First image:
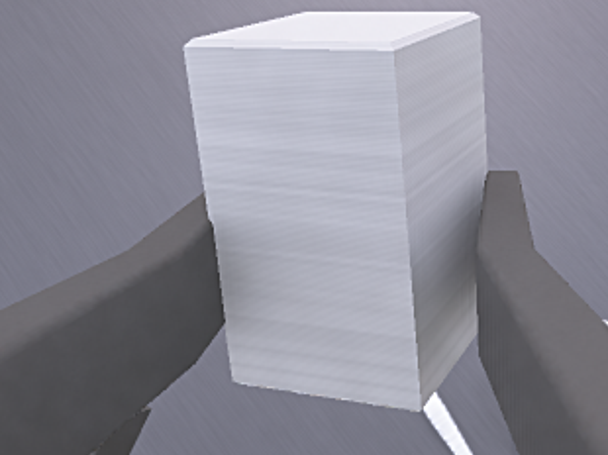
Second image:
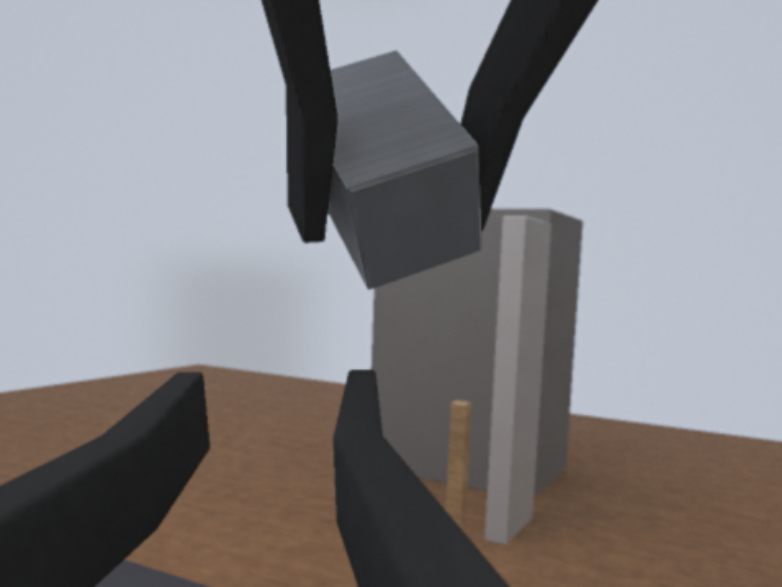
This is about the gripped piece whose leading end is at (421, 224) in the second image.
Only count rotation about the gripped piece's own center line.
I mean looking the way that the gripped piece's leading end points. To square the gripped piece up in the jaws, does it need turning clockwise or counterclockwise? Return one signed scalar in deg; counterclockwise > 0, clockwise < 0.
+17.4
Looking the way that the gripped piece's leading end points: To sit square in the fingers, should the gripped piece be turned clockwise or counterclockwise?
counterclockwise
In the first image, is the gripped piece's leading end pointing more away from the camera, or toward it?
away
